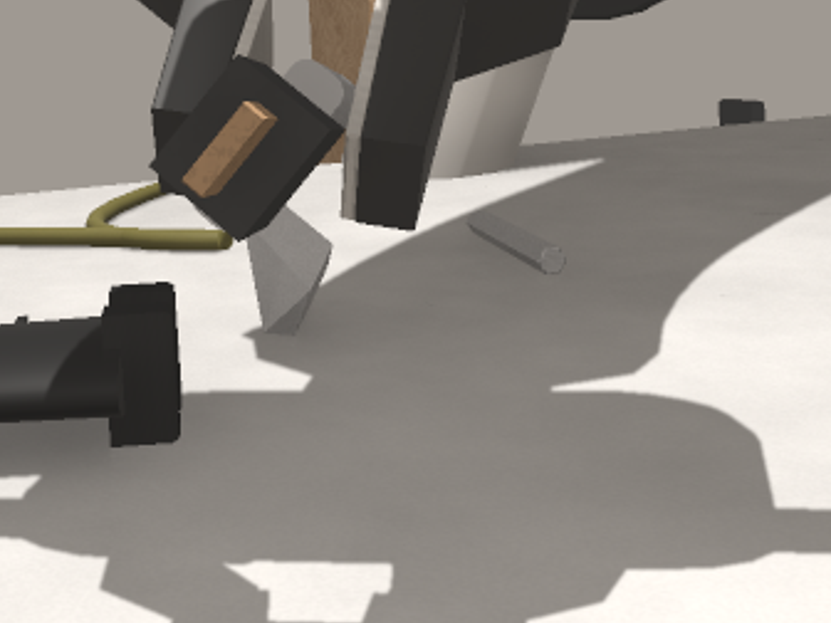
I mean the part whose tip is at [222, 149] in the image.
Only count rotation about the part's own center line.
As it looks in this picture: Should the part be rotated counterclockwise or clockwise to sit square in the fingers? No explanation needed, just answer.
Counterclockwise
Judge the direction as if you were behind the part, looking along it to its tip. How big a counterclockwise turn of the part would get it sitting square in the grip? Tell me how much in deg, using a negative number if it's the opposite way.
-31
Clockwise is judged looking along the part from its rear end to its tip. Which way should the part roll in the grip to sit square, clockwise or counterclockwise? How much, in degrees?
Clockwise, 31°
